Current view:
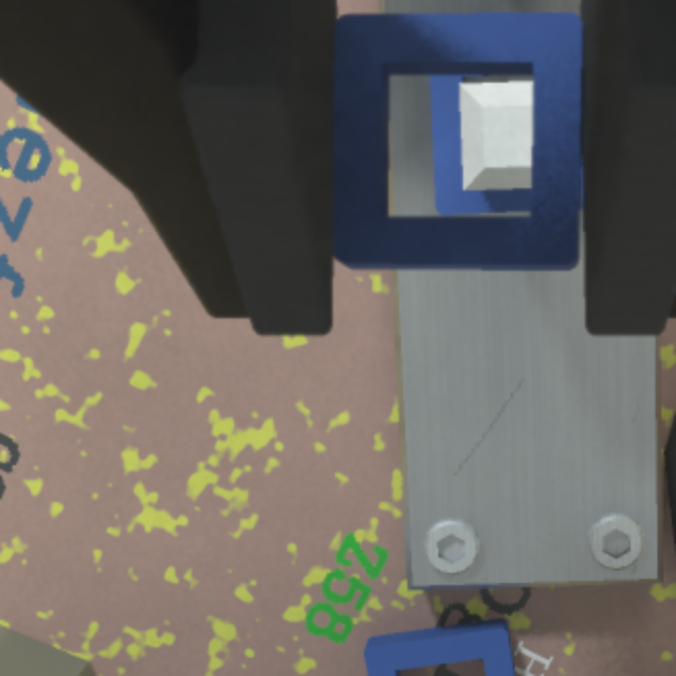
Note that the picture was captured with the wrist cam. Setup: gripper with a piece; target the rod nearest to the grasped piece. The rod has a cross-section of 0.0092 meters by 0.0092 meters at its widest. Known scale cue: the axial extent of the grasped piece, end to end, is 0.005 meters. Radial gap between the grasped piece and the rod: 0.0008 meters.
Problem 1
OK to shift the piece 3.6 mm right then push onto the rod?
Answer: No. Swing the piece's tail end 3° right and 11° toward the bottom of the picture, pivoting on its leading end. Twist it 2° counterclockwise, as seen from its tail end. Then make that move, and push it straight on.
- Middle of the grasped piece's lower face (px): (461, 149)
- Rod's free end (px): (513, 136)
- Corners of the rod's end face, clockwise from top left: (482, 106), (541, 104), (543, 165), (484, 167)
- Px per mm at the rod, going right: 11.4
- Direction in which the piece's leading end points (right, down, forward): [0.09, -0.08, 0.99]
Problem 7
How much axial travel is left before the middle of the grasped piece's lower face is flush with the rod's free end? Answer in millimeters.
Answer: Hard to tell when looking along the axis: roughly 14 to 31 mm. A side view would settle it.
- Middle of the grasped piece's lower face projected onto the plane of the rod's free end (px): (472, 139)
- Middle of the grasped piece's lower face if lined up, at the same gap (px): (510, 146)
